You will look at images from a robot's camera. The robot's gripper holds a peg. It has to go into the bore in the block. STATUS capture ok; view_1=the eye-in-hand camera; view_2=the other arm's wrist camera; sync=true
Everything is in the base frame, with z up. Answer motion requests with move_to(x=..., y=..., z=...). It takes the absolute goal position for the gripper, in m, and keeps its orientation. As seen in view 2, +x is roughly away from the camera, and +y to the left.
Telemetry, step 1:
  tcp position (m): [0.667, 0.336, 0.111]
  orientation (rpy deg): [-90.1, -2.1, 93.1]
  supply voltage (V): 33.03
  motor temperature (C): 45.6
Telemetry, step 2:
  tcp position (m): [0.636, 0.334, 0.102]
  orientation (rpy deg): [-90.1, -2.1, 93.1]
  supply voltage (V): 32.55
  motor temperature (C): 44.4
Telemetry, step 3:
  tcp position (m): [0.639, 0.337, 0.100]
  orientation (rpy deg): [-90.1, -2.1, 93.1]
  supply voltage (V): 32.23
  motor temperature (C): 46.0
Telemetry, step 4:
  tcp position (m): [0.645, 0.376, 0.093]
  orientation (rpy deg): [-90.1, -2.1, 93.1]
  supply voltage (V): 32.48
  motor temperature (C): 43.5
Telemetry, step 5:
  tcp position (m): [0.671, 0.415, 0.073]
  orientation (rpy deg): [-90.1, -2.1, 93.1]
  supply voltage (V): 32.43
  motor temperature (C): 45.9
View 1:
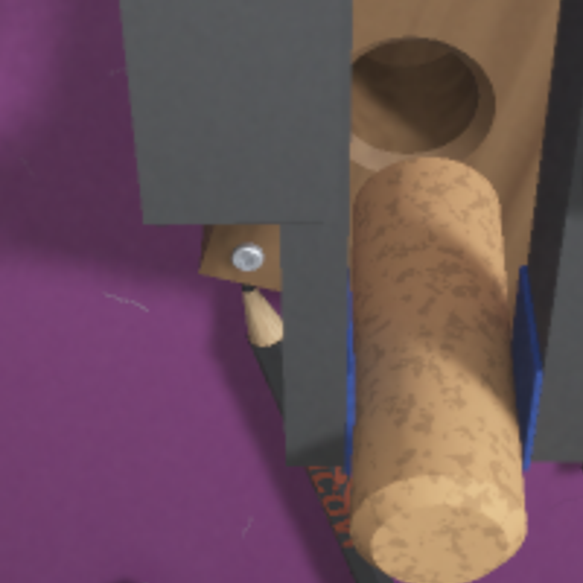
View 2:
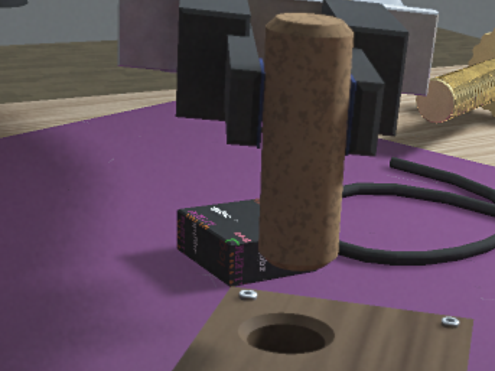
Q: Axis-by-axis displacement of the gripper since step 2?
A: [0.035, 0.081, -0.029]

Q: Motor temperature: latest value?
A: 45.9 C

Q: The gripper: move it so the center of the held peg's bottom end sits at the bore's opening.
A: move_to(x=0.671, y=0.417, z=0.055)
